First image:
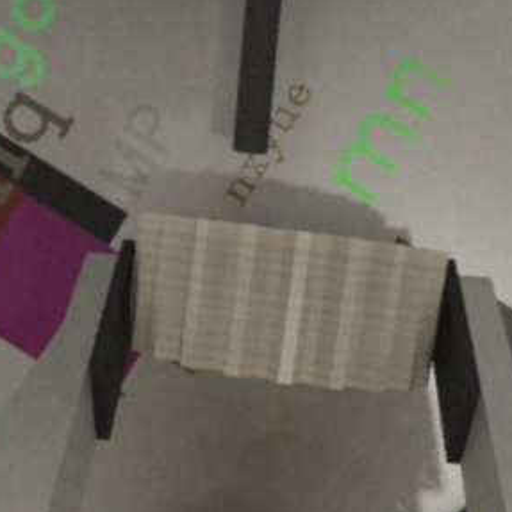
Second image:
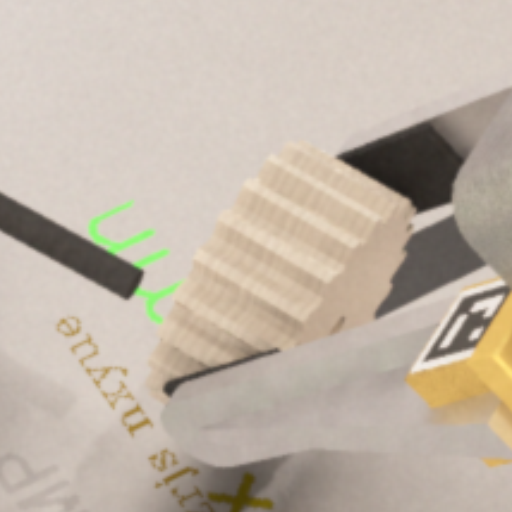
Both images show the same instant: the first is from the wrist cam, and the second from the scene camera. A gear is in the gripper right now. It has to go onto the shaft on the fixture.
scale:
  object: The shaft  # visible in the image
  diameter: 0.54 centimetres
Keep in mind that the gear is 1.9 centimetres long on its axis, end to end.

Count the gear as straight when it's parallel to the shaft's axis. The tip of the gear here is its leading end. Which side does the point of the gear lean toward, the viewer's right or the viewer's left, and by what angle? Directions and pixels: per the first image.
The viewer's right, 2°

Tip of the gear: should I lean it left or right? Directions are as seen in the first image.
Left.

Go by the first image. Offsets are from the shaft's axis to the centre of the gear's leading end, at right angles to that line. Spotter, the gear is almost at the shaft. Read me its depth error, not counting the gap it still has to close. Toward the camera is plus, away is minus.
+4.8 mm

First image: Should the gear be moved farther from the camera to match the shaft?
Yes

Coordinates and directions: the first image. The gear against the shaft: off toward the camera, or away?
toward the camera

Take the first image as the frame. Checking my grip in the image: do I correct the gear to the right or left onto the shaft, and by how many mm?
Left, 7.6 mm

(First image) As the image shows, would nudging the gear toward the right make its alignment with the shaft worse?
Yes
